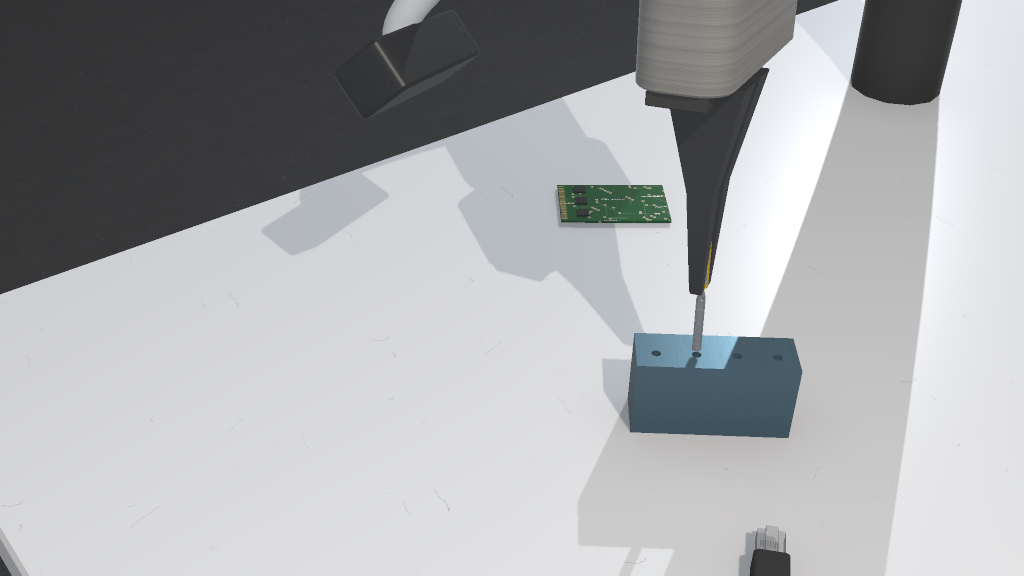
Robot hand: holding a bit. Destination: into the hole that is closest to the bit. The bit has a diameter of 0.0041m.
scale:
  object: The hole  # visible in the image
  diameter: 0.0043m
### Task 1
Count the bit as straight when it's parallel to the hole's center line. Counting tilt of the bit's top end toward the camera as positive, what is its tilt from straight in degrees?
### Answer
-8.7°
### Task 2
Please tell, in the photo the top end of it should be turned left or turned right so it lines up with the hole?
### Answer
right
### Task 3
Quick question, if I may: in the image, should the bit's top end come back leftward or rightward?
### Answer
It should come back 2.7° rightward.
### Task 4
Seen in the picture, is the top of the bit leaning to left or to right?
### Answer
left
